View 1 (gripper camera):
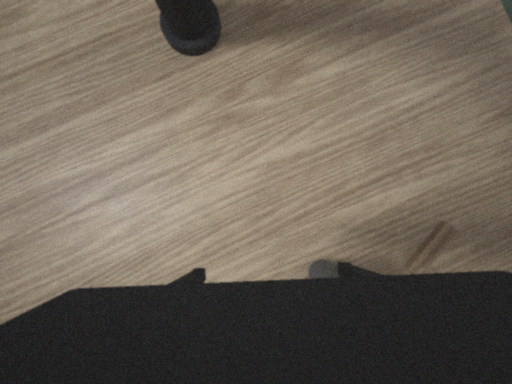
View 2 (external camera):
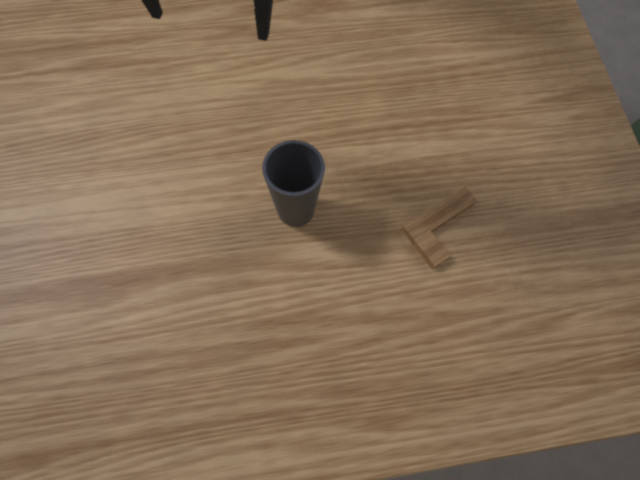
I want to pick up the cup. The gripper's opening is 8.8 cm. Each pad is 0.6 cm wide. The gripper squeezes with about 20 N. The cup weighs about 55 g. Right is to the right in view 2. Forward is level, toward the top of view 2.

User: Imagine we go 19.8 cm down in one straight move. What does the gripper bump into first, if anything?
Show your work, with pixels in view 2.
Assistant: Path of the gripper's tip: (210, 25) to (239, 146)
Height above the table: 19.3 cm to -0.5 cm
After 19.4 cm, a finger hits the table at (273, 154).
Answer: The table
